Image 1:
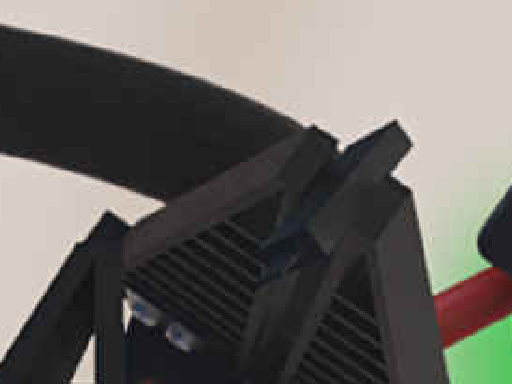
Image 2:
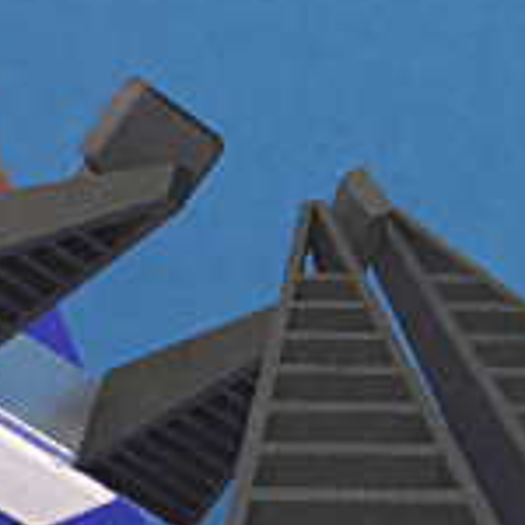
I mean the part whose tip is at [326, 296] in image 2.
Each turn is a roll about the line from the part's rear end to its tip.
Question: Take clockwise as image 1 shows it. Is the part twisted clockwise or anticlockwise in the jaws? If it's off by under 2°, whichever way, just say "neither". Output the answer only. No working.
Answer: Clockwise
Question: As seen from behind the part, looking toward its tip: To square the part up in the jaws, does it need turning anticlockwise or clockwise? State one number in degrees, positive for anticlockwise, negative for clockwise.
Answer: -25.2
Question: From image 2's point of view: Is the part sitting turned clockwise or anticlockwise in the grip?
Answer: Anticlockwise
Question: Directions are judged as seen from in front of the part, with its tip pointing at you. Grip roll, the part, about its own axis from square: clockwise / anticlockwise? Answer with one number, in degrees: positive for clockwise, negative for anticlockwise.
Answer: 25.2
